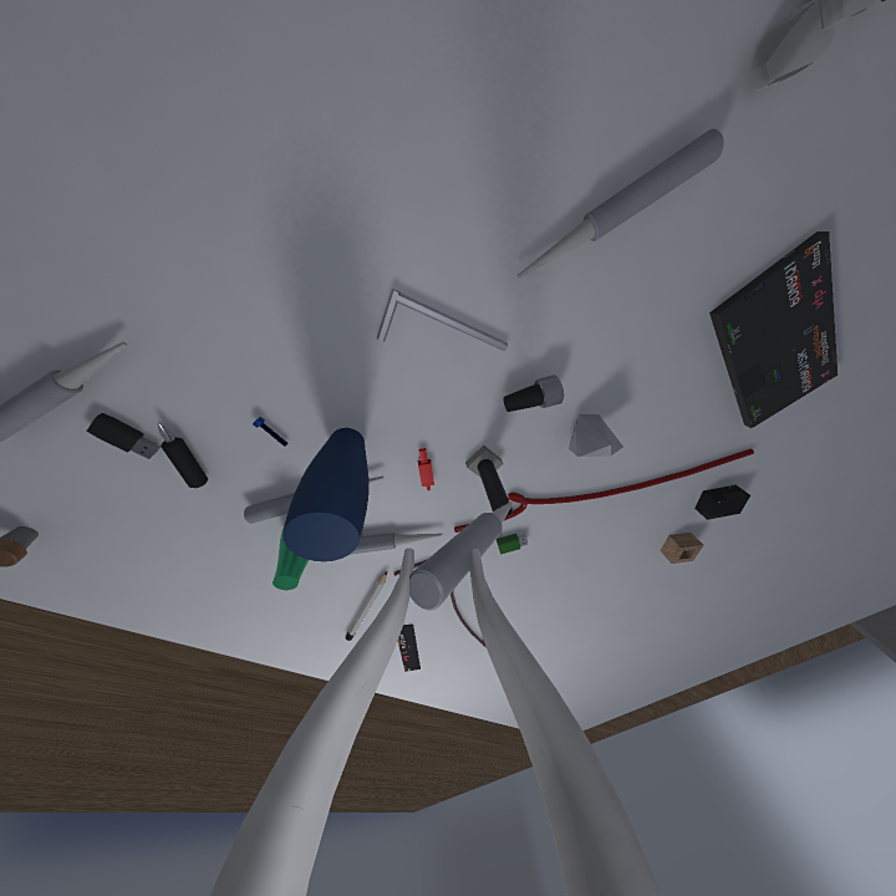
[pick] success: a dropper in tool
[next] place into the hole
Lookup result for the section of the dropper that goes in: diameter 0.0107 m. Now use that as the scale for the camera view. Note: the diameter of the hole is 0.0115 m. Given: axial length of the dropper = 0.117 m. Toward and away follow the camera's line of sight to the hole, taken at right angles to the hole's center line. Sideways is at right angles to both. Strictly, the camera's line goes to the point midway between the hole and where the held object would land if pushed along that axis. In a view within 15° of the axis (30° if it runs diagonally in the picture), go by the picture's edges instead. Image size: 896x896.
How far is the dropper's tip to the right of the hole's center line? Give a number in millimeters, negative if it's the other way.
7.8
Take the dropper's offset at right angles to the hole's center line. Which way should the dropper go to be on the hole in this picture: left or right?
left
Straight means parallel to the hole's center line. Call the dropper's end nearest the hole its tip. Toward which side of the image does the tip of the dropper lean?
Right
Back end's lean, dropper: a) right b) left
b
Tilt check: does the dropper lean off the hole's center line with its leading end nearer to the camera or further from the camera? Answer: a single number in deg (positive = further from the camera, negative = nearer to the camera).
38
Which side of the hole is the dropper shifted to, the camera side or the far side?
The camera side, 6.2 mm.
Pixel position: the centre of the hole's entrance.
[503, 511]
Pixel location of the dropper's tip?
[511, 503]
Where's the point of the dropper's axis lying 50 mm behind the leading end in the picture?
[487, 527]
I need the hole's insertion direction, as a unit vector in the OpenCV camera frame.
[-0.14, -0.55, 0.82]
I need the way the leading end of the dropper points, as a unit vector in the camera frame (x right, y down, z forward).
[0.44, -0.12, 0.89]
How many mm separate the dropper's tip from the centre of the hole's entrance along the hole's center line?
0.8 mm
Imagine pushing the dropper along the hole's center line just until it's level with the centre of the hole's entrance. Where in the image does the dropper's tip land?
[511, 502]
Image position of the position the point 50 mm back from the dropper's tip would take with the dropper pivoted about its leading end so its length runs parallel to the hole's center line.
[538, 564]
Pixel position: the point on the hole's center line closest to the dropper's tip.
[503, 512]
